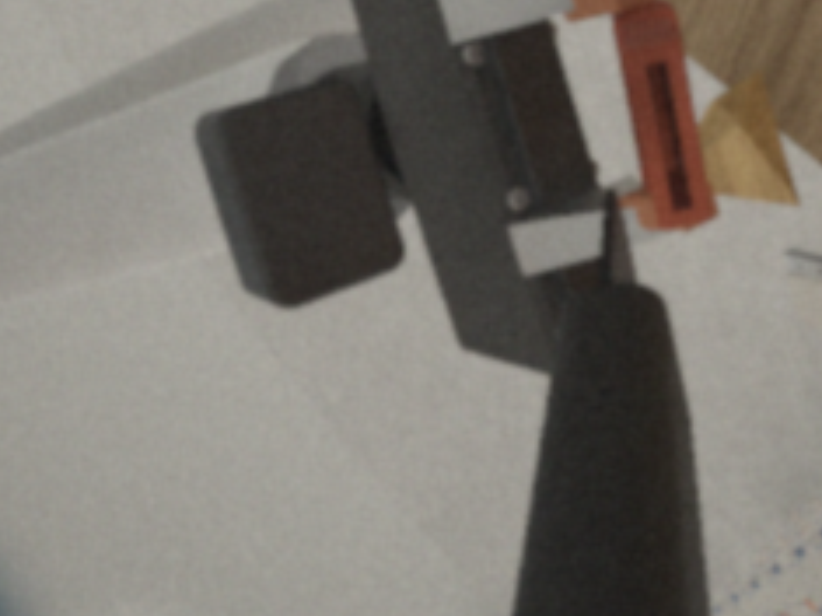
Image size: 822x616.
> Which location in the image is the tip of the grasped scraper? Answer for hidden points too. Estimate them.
(628, 247)

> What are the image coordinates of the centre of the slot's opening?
(670, 138)

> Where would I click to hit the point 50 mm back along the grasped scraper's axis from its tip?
(626, 421)

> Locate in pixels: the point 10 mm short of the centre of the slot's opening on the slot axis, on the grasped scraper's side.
(675, 156)

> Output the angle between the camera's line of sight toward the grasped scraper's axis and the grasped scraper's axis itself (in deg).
22 deg

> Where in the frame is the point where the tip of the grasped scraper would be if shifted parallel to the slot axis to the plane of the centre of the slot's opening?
(623, 197)

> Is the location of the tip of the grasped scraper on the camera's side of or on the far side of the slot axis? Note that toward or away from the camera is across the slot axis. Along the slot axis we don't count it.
Far side

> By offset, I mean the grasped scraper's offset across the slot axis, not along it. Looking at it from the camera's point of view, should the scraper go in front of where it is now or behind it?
front

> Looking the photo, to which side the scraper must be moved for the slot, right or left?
Right

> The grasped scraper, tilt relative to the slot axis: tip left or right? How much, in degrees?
Right, 2 deg

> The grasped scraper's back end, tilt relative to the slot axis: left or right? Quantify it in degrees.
Left, 2 deg
